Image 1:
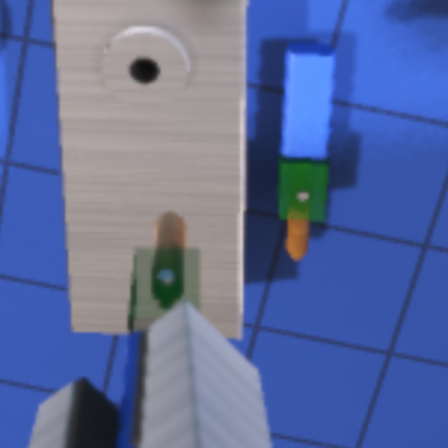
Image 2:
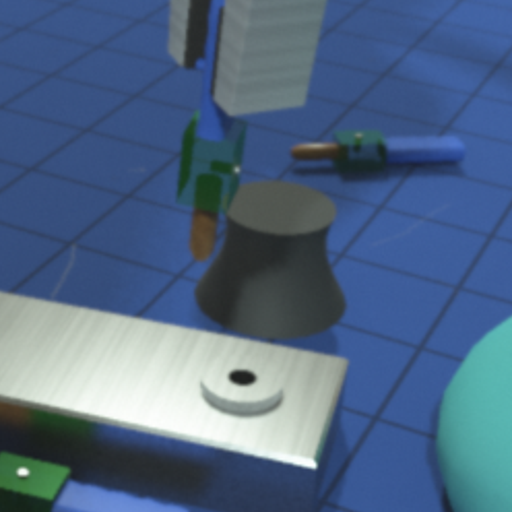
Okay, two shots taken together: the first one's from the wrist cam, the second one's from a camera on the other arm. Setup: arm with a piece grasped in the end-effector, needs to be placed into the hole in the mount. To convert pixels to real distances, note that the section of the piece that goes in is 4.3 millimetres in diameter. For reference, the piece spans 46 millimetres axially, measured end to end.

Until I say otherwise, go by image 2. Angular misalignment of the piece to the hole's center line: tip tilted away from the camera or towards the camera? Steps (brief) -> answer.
If it were straight, the piece would be seen about 60° from end-on
It's seen about 56° from end-on
Its tail end leans 60 - 56 = 4° towards the camera, so its tip points away from the camera
=> Away
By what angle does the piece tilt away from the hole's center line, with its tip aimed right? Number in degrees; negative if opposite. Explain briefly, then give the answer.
Tip at (200, 257)
20 mm back along its center line: (212, 152)
If it were straight, that would be at (207, 147)
The difference has a component of 5.3 px right
At about 6.38 px/mm, that's 5.3 / 6.38 = 0.8 mm
Its tail end leans asin(0.8 / 20) = 2° that way, so its tip points left
=> -2
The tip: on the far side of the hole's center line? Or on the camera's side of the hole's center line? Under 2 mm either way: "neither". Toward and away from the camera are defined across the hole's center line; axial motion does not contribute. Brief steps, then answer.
Image 2: tip at (200, 257), hole at (242, 377)
Image 1: tip at (170, 216), hole at (144, 70)
Let g be the gap along the axis, d the offset away from image 2's camera, and s the offset to the right in image 2
s ≈ -8.7 mm
In image 2 it looks 18.9 mm out along the axis: 0.82 g + 0.57 d + 0.01 s = 18.9
In image 1 it looks 8.1 mm across the axis (right is positive): -0.92 d - 0.39 s = 8.1
Solving: g = 26.7 mm, d = -5.1 mm
=> Camera's side
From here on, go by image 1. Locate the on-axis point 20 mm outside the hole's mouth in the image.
(129, 142)
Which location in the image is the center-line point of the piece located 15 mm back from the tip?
(167, 290)
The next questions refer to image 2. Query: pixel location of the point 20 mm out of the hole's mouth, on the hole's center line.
(250, 280)
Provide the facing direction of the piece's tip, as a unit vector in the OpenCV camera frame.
[-0.09, 0.83, 0.56]
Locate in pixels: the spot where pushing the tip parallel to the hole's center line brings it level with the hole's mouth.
(191, 390)
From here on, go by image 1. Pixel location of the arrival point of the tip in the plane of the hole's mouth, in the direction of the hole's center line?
(184, 110)
